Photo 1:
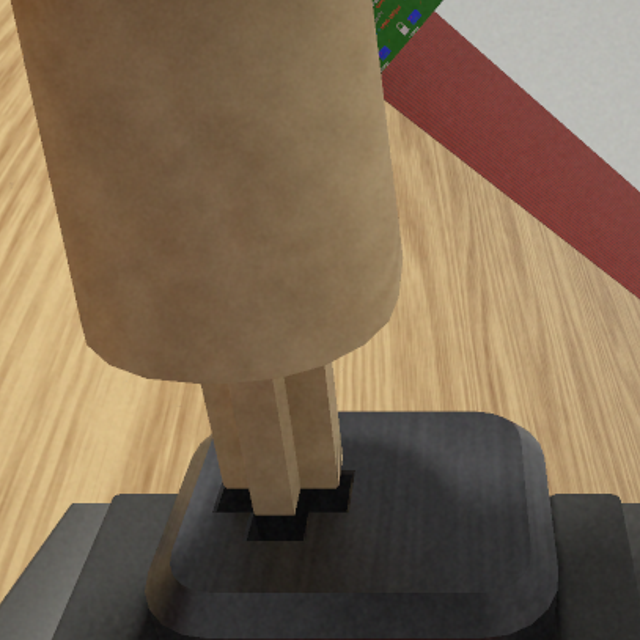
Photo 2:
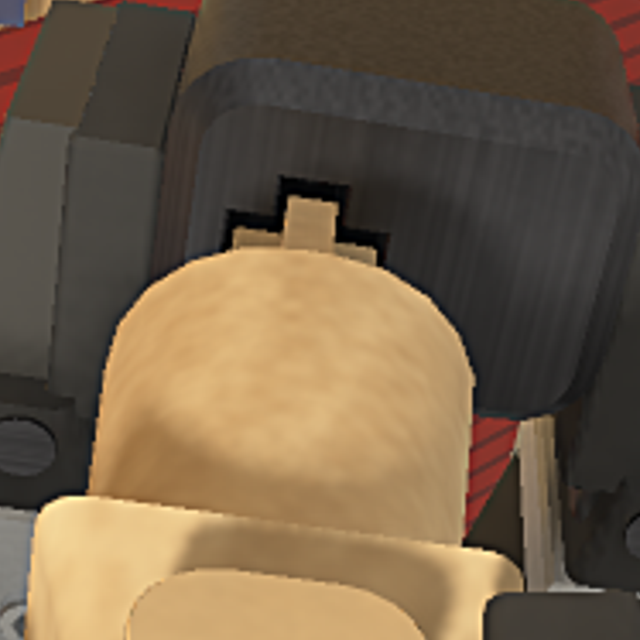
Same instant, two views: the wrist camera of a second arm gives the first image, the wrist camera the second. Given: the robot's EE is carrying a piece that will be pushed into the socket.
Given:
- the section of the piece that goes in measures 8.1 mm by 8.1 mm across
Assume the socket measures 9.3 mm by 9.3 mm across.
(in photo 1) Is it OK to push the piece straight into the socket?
Yes. It's lined up and straight, so slide it straight in.
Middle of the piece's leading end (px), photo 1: (284,475)
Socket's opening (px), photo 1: (285,490)
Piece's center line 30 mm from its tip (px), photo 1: (215,52)
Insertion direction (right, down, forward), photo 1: [0.00, 0.82, 0.58]
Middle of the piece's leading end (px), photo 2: (303,257)
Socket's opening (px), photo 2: (302,252)
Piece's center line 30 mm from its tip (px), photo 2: (263,615)
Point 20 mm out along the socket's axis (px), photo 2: (280,462)
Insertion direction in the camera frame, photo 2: [-0.01, -0.51, 0.86]
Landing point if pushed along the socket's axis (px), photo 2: (304,247)
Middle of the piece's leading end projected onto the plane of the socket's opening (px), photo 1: (286,487)
